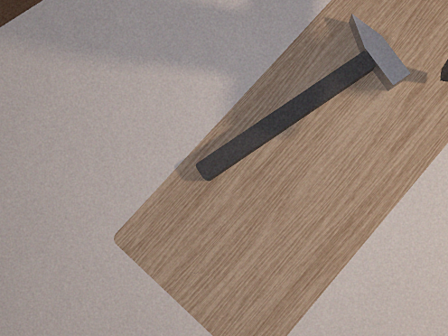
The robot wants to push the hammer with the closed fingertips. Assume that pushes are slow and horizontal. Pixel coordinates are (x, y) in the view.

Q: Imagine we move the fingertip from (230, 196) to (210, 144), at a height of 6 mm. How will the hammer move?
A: It slides, and turns clockwise by about 10° (seen from above).
